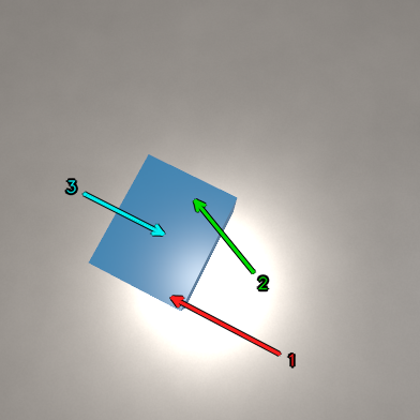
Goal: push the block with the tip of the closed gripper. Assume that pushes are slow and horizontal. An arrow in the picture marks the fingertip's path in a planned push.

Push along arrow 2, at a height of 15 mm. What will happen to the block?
It slides, and turns counterclockwise by about 40° (seen from above).
